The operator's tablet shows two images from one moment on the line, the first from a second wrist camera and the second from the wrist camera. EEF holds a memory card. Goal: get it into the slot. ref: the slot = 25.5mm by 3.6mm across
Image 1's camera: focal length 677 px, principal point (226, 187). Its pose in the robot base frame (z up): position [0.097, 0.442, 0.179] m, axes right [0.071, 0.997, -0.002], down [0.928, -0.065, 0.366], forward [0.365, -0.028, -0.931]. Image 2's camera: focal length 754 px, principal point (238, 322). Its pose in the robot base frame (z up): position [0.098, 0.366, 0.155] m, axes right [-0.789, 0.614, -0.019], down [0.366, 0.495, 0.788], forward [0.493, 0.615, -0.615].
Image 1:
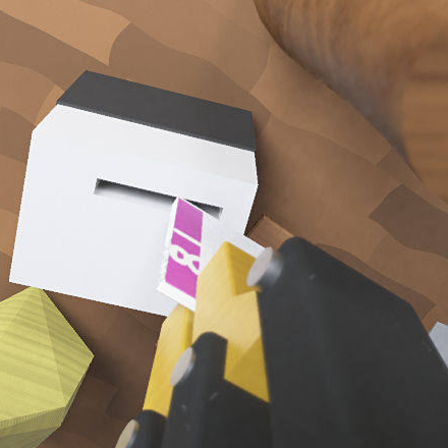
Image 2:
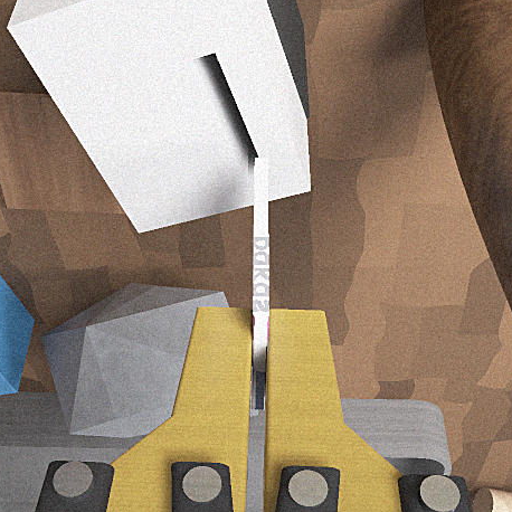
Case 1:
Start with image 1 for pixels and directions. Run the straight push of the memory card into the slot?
Not yet. Turn the memory card 19 degrees counterclockwise, as seen from its rear end. Shift the memory card 14.2 mm left and 1.9 mm towards the camera. Then push it straight in.
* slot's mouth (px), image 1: (158, 201)
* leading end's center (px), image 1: (228, 232)
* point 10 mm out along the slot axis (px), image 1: (153, 222)
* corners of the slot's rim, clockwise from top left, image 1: (96, 177), (223, 207), (218, 223), (93, 194)
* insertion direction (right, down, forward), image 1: [0.00, -0.37, 0.93]
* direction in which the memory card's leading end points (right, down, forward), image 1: [0.00, -0.37, 0.93]
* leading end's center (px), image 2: (259, 212)
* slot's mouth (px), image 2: (232, 122)
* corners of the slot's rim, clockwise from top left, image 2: (193, 59), (215, 52), (267, 177), (248, 182)
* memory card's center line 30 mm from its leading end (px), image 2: (259, 356)
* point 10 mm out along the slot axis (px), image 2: (231, 163)
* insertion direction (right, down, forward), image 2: [0.02, -0.79, 0.62]
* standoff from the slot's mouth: 6.5 mm
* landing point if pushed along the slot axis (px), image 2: (259, 186)
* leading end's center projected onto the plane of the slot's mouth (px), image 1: (228, 218)
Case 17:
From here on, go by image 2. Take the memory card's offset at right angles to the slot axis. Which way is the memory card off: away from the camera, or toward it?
away
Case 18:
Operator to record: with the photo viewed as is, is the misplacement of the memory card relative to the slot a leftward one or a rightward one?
Rightward
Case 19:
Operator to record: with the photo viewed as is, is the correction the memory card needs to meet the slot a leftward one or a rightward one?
Leftward
